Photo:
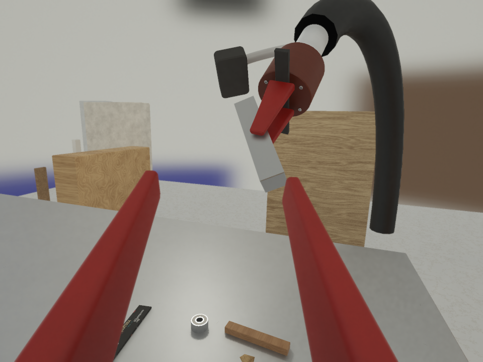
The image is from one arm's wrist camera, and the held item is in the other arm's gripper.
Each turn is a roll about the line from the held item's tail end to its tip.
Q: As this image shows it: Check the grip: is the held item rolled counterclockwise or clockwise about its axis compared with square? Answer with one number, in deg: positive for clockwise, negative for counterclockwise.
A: -9.8
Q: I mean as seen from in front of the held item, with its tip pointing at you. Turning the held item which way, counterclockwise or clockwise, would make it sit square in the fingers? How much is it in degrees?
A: 9.8 degrees clockwise
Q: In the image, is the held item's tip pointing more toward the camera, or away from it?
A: toward
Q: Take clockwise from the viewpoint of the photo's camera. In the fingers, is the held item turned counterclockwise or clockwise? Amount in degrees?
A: 9.8 degrees counterclockwise
